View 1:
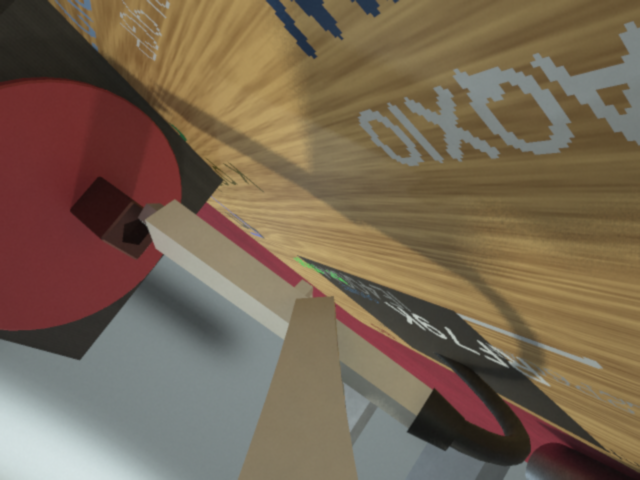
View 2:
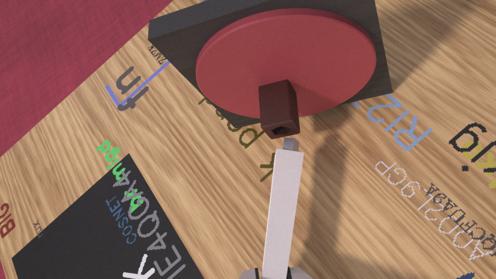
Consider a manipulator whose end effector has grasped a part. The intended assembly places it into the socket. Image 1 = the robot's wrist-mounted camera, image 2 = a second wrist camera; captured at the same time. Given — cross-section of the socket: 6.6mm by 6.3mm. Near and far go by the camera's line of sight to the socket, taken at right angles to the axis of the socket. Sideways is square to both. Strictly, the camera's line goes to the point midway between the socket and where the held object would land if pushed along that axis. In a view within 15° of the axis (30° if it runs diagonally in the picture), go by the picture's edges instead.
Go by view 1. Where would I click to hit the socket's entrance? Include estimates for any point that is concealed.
(135, 231)
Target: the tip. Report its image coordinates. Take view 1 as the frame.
(149, 213)
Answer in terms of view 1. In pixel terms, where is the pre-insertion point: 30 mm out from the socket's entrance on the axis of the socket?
(221, 299)
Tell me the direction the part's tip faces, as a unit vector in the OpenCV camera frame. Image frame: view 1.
[-0.79, -0.49, 0.36]
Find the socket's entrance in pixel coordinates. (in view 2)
(280, 130)
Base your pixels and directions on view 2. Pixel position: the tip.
(290, 140)
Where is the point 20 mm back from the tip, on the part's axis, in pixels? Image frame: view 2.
(283, 198)
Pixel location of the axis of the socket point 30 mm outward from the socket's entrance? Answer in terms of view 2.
(288, 220)
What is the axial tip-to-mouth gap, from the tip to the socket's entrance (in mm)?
1.8
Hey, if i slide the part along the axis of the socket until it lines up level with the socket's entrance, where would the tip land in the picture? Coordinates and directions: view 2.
(290, 135)
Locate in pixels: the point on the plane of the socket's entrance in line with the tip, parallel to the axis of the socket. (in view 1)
(145, 209)
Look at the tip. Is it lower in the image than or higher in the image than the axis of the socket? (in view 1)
higher
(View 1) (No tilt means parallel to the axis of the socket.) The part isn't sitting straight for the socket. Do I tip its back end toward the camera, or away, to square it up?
Toward
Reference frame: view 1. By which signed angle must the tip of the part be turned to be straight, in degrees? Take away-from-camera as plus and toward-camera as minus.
+11.9°
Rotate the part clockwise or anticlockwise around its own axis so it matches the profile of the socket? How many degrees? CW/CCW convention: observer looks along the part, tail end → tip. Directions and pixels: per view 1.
23.9° anticlockwise
